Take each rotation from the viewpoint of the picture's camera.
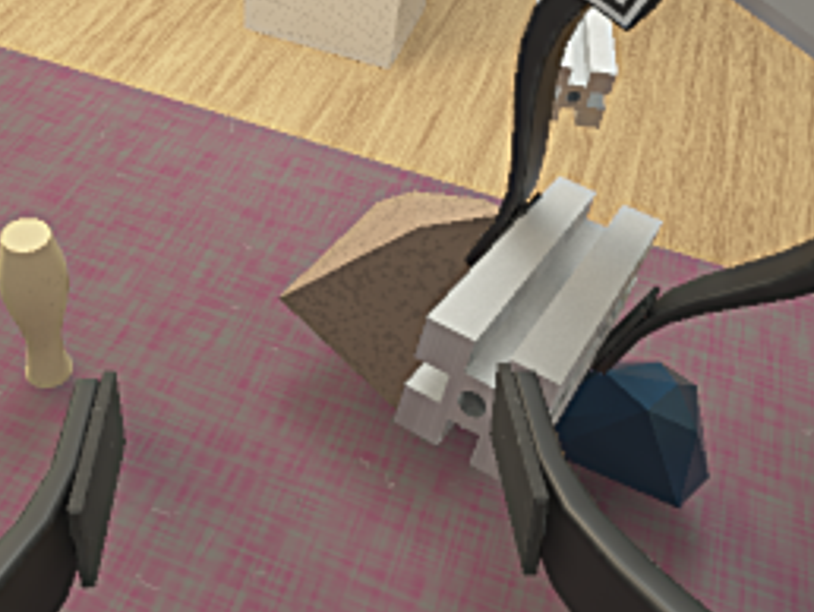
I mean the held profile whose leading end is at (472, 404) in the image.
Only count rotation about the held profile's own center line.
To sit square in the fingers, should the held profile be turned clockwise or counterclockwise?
clockwise
